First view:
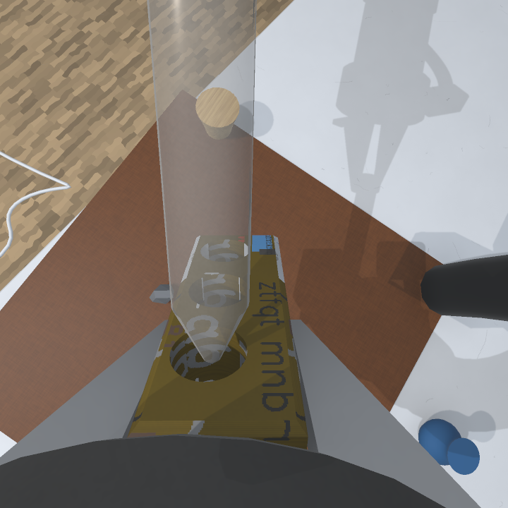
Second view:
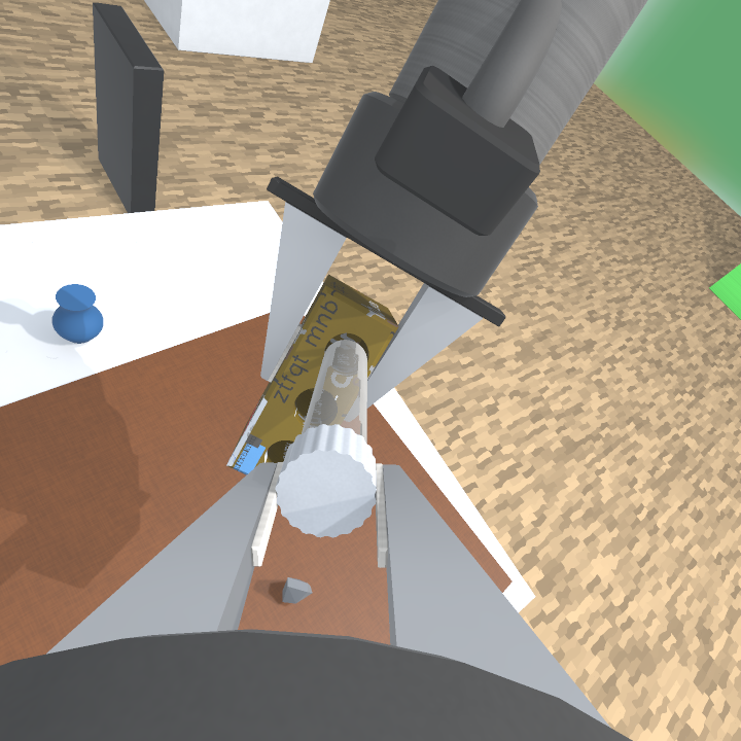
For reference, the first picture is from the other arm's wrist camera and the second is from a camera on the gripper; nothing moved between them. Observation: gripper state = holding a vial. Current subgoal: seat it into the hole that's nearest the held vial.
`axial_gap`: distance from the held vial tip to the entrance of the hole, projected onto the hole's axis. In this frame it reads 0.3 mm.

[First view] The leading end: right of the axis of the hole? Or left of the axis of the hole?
right
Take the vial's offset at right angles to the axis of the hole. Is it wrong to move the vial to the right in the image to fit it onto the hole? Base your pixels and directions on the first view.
Yes
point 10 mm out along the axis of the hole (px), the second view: [346, 360]
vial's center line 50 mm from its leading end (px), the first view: [206, 160]
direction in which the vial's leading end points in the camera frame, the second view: [-0.01, -0.31, 0.95]
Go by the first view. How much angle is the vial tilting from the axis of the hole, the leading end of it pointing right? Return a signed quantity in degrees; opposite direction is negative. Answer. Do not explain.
-2
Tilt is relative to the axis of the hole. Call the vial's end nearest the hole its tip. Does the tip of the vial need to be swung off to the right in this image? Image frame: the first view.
Yes.
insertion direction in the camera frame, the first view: [-0.01, 0.89, 0.45]
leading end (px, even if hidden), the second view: [346, 349]
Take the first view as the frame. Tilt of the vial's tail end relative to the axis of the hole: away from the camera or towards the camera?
away
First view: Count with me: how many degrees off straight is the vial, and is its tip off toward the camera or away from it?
4 degrees, toward the camera.
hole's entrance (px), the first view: [208, 351]
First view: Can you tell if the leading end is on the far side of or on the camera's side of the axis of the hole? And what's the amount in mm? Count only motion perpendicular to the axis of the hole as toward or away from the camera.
camera's side, 2.5 mm
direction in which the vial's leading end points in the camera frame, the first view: [-0.03, 0.92, 0.39]
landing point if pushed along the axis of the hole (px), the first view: [212, 357]
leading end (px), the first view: [212, 356]
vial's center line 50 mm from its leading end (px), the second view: [341, 388]
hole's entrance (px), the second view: [346, 355]
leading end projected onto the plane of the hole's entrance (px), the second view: [346, 349]
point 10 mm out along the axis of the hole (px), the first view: [206, 321]
